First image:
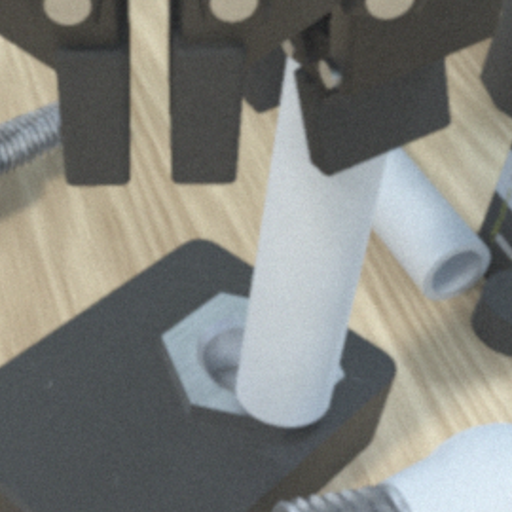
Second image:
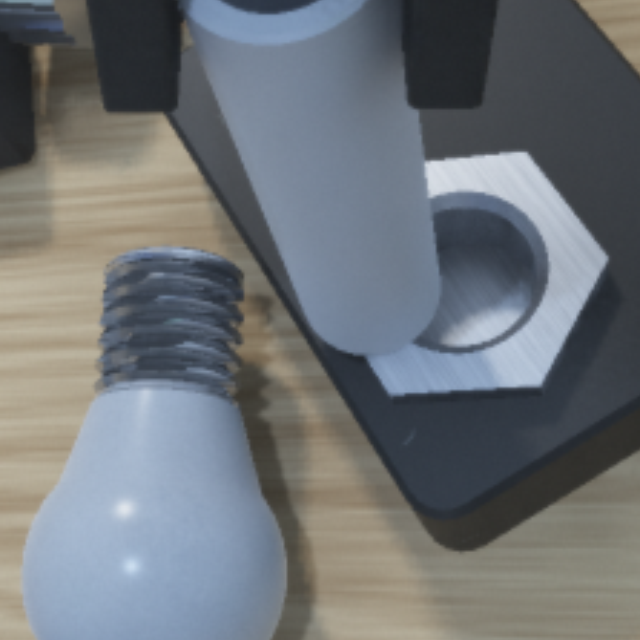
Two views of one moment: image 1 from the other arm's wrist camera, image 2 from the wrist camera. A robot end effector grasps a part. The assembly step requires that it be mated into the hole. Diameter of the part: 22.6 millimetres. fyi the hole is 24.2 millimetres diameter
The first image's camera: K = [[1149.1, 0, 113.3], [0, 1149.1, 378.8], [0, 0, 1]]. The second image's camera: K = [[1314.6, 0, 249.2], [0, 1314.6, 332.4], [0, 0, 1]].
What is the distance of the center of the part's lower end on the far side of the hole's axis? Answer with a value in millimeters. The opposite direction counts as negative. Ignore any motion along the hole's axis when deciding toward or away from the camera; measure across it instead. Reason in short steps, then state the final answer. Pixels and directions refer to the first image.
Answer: The first image: bottom at (282, 392), hole at (252, 355)
The second image: bottom at (370, 289), hole at (459, 270)
Let g be the gap along the axis, d the offset away from the first image's camera, and s the offset to the right in the first image
s ≈ 9.3 mm
In the first image it looks -7.3 mm out along the axis: 0.7 g + 0.71 d - 0.02 s = -7.3
In the second image it looks 1.1 mm out along the axis: 0.4 g - 0.63 d - 0.67 s = 1.1
Solving: g = 1.0 mm, d = -11.0 mm
=> -11.0

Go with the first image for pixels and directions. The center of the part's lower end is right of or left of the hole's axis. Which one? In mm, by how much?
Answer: 9.3 mm right

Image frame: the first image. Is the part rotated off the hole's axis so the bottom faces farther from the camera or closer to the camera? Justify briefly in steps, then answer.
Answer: If it were straight, the part would be seen about 43° from end-on
It's seen about 47° from end-on
Its top leans 47 - 43 = 4° farther from the camera, so its bottom points closer to the camera
=> Closer
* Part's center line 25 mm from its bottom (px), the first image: (298, 313)
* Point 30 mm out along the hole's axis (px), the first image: (271, 265)
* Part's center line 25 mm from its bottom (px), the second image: (353, 224)
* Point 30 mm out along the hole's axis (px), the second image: (435, 188)
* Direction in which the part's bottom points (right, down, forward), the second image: [0.18, 0.34, 0.92]
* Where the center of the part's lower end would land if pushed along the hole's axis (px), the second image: (371, 291)
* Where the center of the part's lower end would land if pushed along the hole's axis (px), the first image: (282, 395)
